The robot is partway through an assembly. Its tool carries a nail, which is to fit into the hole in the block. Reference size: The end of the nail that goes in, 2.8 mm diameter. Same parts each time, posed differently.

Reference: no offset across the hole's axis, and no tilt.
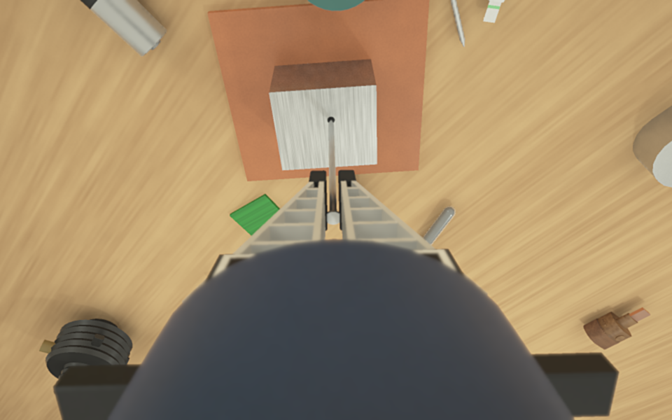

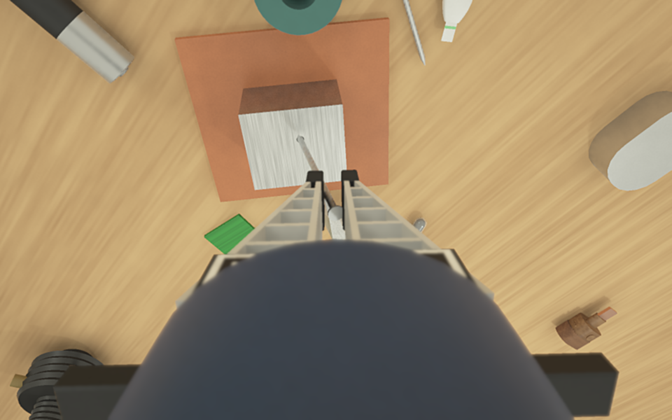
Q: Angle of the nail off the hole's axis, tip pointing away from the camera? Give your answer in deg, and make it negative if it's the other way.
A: 5.1
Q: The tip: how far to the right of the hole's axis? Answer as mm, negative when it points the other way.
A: -1.0
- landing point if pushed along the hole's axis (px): [298, 133]

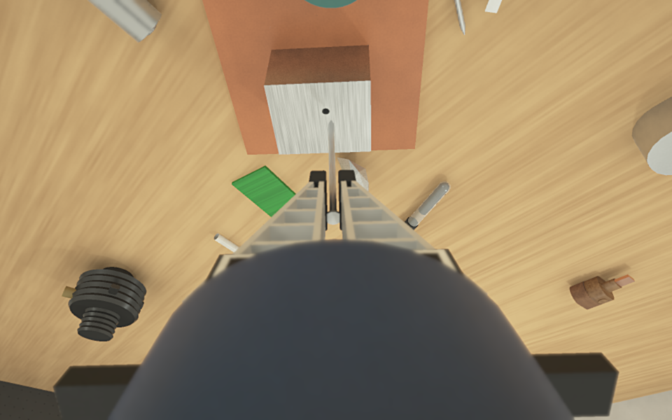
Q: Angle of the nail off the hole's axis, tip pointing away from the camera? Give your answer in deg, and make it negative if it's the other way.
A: 10.1
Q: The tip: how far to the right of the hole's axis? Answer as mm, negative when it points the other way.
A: 2.8
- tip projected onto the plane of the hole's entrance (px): [331, 112]

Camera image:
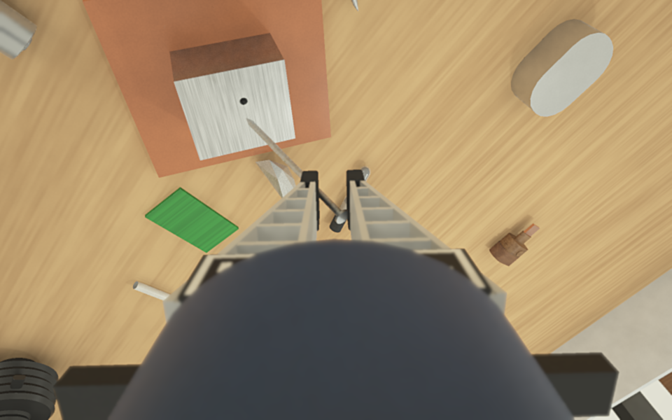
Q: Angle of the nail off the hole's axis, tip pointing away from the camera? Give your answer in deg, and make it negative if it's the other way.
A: -7.6
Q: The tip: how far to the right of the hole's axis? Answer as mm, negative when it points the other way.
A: -1.4
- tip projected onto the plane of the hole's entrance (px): [241, 102]

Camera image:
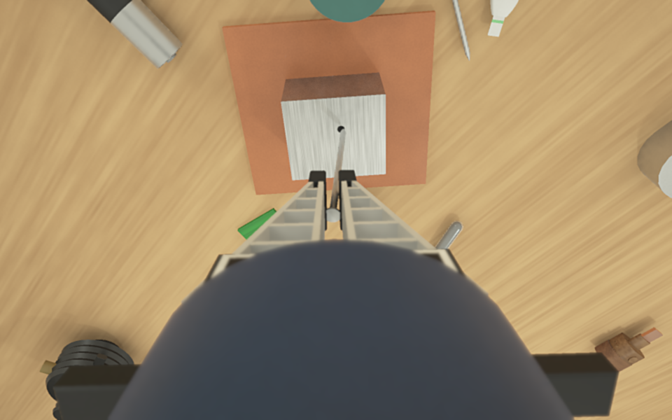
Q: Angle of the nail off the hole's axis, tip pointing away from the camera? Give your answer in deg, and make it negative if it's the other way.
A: 0.5
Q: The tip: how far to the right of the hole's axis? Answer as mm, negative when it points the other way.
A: 1.4
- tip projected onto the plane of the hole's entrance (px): [343, 127]

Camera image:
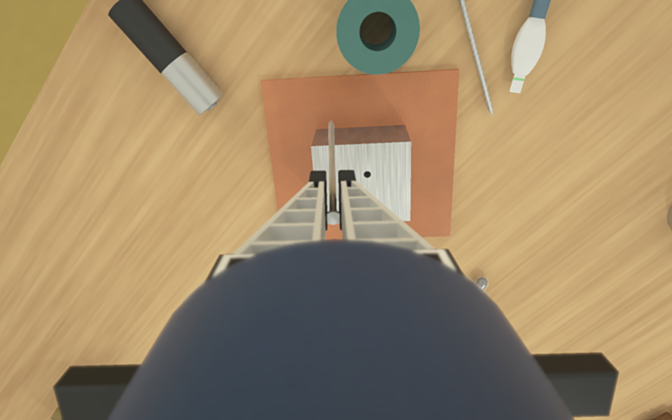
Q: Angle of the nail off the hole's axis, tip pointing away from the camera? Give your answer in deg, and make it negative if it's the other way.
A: -14.0
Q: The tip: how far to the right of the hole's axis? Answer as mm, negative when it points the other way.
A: -19.9
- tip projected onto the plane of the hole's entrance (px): [331, 119]

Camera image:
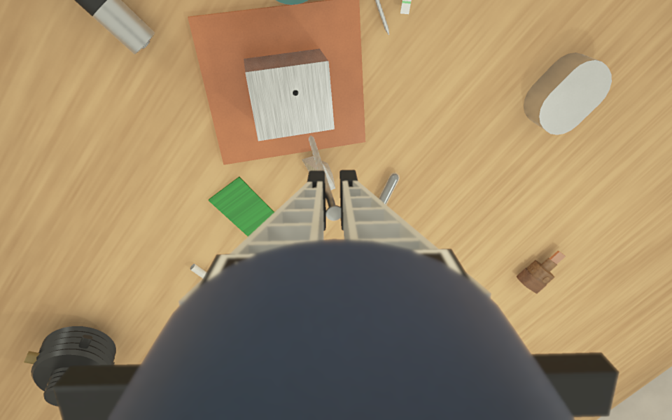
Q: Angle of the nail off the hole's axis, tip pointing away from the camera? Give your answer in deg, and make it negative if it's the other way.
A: 1.3
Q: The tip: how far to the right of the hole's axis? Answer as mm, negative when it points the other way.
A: -1.1
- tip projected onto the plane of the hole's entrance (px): [293, 93]

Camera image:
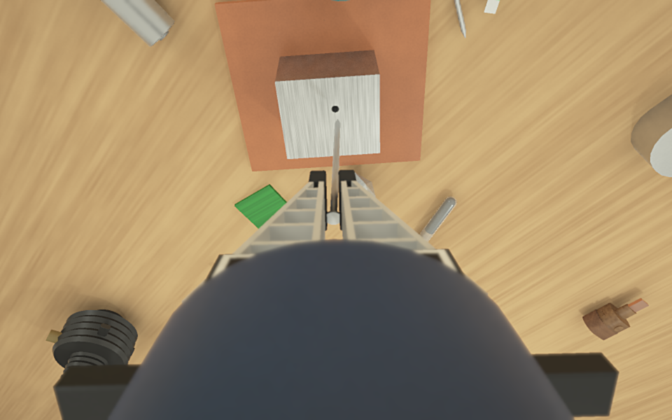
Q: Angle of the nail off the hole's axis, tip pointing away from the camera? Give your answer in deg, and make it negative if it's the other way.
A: -0.4
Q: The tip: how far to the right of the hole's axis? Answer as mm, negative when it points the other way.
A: 1.1
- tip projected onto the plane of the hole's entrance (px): [337, 111]
